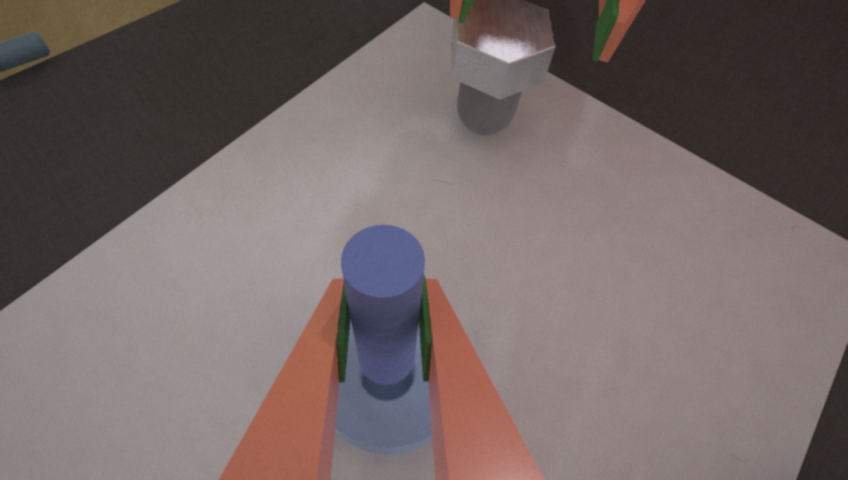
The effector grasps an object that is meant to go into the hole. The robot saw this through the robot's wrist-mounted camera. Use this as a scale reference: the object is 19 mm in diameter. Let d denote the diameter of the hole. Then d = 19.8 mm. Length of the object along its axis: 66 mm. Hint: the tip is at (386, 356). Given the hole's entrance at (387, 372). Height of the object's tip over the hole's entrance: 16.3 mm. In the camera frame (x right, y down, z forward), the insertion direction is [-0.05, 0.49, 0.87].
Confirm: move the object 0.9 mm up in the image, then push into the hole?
Not yet. That move goes the wrong way. Tilt the object's rear end 3 deg down in the image, pivoting on its tip. Shift the object 0.9 mm down in the image. Then guide it straight in.
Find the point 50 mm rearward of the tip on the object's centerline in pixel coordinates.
(384, 290)
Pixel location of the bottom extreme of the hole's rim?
(386, 399)
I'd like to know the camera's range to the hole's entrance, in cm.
18.8 cm
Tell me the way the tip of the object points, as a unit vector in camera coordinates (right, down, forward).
[-0.05, 0.53, 0.84]
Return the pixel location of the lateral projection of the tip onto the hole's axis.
(386, 359)
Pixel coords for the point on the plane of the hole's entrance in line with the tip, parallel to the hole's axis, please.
(387, 369)
